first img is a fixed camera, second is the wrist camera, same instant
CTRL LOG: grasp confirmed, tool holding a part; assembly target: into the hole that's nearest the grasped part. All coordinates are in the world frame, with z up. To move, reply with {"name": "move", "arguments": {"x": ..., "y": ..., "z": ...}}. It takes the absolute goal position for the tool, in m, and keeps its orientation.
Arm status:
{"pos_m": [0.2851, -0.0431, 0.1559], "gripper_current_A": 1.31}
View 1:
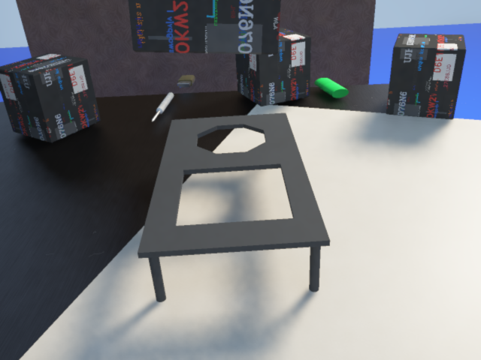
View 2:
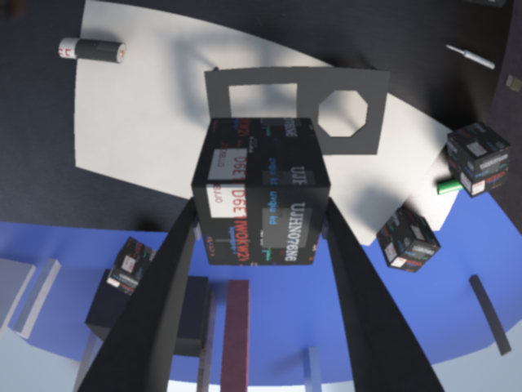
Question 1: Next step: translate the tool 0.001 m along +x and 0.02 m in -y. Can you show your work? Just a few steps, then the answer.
Now at [0.2851, -0.0431, 0.1559]
Move by [0.0010, -0.0200, 0.0000]
x: 0.2851 + 0.0010 = 0.2861
y: -0.0431 - 0.0200 = -0.0631
z: 0.1559 + 0.0000 = 0.1559
Answer: {"name": "move", "arguments": {"x": 0.2861, "y": -0.0631, "z": 0.1559}}
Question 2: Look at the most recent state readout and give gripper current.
1.31 A
